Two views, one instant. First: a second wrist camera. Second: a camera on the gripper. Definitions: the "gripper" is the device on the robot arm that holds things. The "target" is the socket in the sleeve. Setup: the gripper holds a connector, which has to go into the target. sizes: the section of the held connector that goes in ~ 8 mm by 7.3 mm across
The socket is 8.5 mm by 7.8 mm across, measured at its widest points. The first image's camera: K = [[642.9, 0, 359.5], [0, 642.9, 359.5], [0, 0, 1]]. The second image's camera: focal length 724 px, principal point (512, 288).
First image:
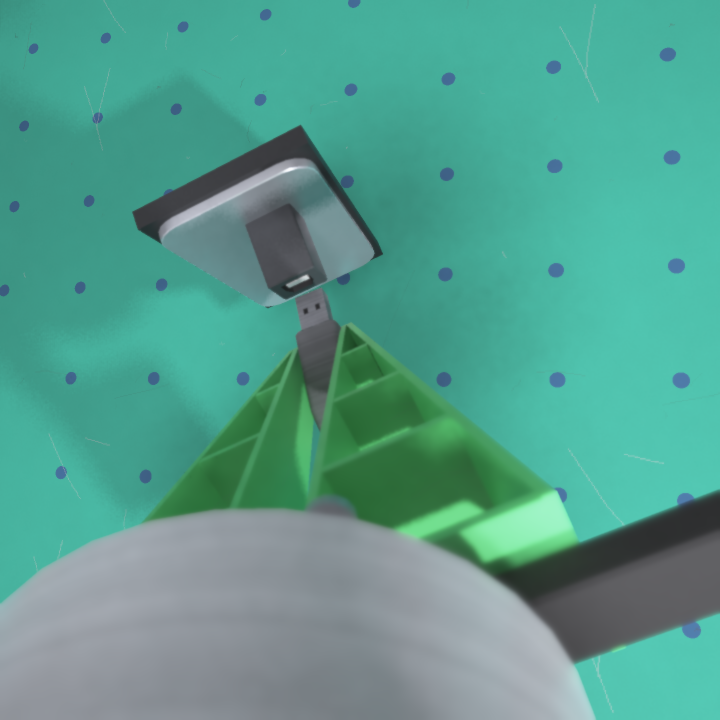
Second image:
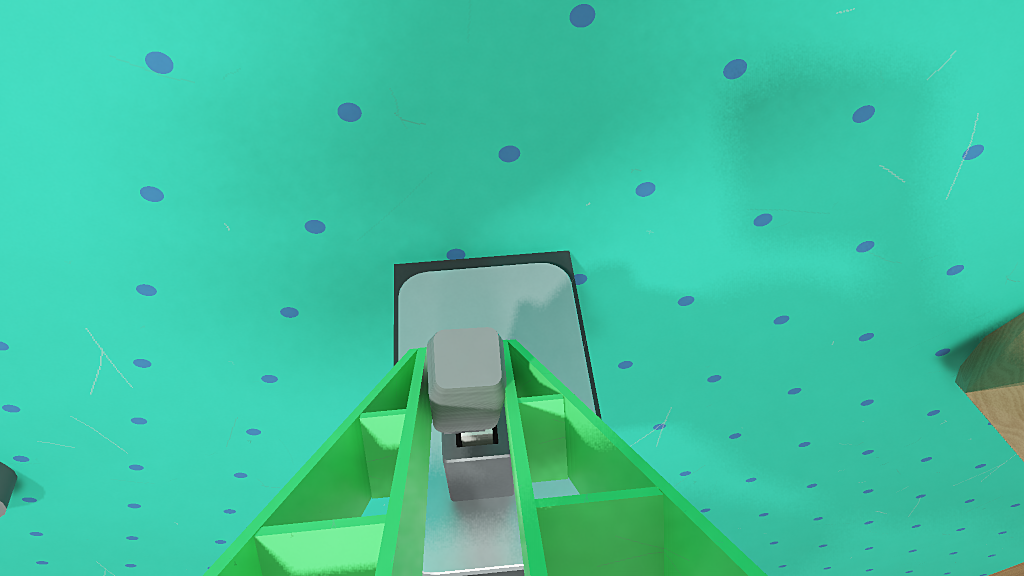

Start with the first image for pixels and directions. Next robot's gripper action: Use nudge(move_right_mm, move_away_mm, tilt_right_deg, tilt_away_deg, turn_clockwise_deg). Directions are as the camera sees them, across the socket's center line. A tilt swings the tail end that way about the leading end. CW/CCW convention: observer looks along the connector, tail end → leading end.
nudge(-2.3, 0.1, 7, 16, 0)
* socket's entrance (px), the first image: (299, 284)
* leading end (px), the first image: (313, 298)
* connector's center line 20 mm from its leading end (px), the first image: (326, 359)
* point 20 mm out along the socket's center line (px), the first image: (323, 348)
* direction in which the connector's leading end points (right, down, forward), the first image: [-0.21, -0.84, 0.50]
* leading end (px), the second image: (463, 414)
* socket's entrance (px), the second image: (476, 428)
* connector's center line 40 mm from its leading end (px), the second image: (467, 359)
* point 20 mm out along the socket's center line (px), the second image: (470, 376)
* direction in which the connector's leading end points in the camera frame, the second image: [-0.08, 0.36, 0.93]
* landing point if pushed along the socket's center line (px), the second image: (465, 427)
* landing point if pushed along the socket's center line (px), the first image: (306, 281)
